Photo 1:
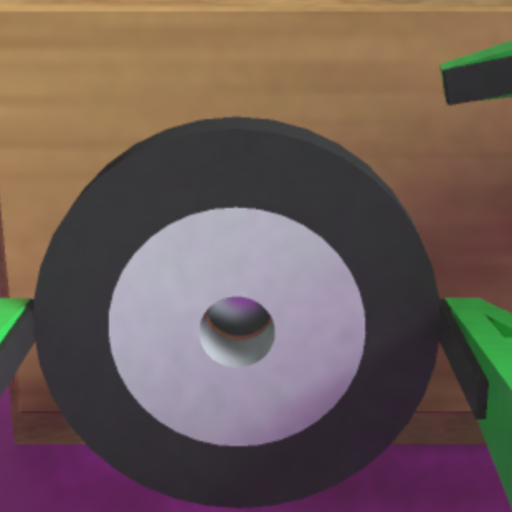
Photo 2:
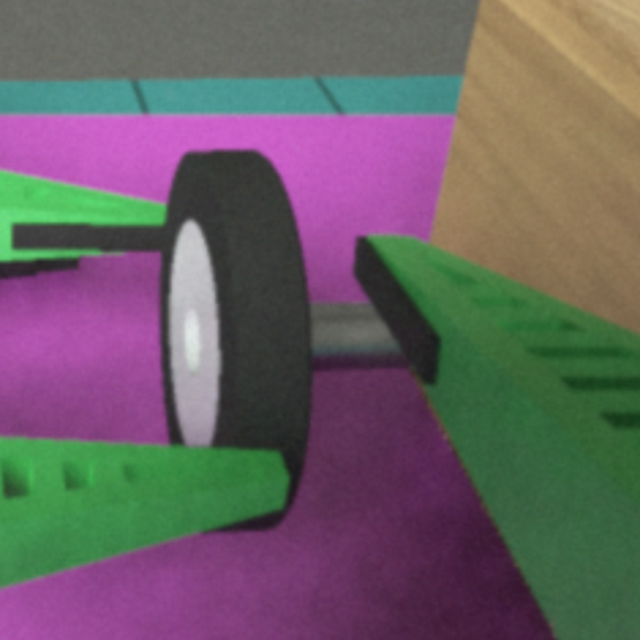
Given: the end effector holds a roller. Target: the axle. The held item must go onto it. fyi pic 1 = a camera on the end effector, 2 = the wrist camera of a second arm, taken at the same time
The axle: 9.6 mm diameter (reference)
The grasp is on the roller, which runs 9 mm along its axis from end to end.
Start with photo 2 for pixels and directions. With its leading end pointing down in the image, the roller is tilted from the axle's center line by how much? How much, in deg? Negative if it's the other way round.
0.0
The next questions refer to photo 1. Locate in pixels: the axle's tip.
(239, 304)
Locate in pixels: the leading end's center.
(238, 307)
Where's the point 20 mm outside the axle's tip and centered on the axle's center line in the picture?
(234, 362)
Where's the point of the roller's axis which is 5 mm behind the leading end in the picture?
(237, 320)
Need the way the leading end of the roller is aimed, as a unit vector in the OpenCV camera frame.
[0.00, -0.36, 0.93]
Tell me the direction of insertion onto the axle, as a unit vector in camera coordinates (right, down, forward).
[0.00, -0.36, 0.93]
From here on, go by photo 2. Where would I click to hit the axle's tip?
(268, 338)
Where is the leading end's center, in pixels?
(258, 338)
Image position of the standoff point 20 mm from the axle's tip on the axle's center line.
(125, 342)
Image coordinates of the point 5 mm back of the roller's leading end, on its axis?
(222, 339)
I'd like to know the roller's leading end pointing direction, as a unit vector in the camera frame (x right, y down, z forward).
[1.00, -0.02, 0.10]
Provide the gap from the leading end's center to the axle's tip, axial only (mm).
1 mm
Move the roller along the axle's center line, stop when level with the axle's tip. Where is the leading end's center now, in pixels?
(268, 337)
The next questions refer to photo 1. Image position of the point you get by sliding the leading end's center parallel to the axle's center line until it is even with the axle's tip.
(239, 303)
